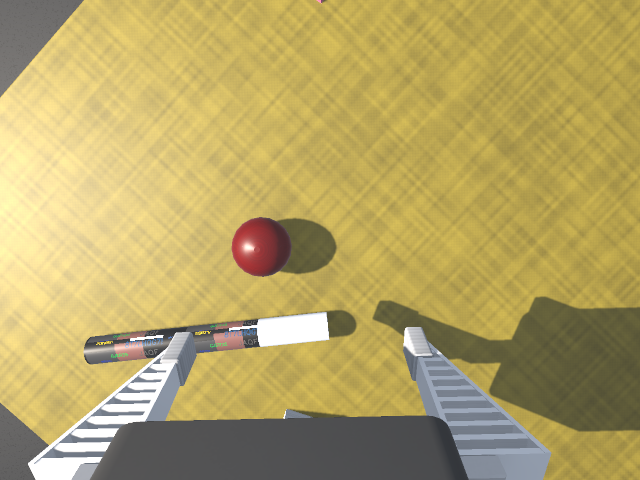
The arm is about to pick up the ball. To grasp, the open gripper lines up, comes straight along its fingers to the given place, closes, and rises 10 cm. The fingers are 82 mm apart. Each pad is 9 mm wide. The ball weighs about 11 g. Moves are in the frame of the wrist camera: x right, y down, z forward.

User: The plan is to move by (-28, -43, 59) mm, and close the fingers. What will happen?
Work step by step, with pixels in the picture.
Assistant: Open fingertips: (180, 236) and (329, 232)
Their height above the table: 20 mm
Way in: clear.
The fingers overlap it by 16 mm from their tips.
Width at the pads: 31 mm
Once gripped, the pads press on it about 15° from head-on.
Weight: about 11 g
Center of mass: (262, 246)
The pads can hold that.
Answer: It's held firmly, and lifts cleanly.

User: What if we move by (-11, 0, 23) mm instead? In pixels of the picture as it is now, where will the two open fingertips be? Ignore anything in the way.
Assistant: (187, 330) and (368, 326)

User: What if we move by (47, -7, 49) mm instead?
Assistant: (315, 305) and (472, 301)
